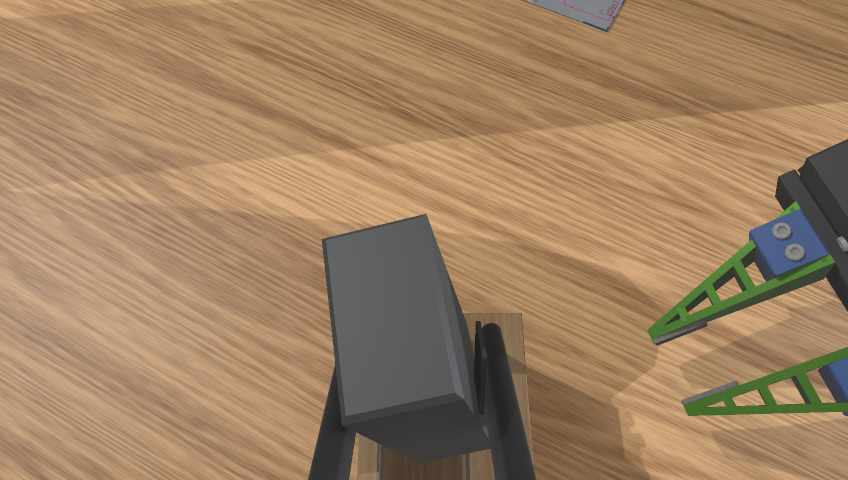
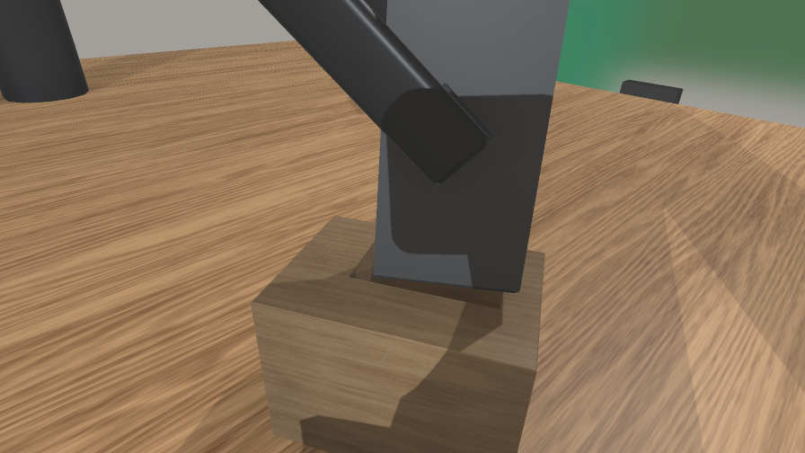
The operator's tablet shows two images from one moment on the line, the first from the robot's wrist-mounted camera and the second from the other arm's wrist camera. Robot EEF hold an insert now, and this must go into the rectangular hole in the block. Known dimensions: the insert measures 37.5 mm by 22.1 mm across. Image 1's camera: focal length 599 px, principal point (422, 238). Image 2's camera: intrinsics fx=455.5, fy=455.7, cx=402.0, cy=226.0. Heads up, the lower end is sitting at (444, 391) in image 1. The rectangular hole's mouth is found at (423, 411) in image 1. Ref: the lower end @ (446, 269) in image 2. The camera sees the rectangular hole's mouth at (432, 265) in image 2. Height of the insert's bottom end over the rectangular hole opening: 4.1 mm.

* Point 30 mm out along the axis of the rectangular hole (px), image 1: (423, 391)
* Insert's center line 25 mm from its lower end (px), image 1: (431, 373)
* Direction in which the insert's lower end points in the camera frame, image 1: [0.18, 0.42, 0.89]
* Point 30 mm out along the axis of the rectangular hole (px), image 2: (439, 172)
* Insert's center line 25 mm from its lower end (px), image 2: (455, 182)
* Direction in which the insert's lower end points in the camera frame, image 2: [-0.07, 0.94, 0.33]
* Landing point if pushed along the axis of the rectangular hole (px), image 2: (445, 281)
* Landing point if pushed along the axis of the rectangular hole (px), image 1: (444, 394)
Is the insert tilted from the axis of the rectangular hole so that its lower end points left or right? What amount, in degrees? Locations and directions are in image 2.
Left, 1°
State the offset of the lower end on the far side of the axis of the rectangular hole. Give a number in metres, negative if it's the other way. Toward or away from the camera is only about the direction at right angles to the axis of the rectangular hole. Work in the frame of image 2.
-0.007
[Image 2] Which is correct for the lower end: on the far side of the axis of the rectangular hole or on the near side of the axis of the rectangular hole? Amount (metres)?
Near side, 0.007 m
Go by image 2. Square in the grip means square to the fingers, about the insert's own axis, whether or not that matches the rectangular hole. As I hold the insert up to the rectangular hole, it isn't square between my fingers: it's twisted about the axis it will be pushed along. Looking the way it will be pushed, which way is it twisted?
Counterclockwise
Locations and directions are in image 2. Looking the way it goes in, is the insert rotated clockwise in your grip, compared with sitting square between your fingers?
No
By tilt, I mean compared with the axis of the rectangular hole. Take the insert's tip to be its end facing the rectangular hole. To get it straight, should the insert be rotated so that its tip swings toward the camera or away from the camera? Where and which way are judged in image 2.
Away from the camera
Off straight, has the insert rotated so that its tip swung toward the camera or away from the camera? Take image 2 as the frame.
Toward the camera
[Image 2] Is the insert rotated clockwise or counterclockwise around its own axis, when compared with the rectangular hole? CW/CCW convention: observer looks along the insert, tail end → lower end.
Counterclockwise
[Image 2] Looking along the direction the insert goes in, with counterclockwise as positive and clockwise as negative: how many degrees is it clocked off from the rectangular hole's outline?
10°
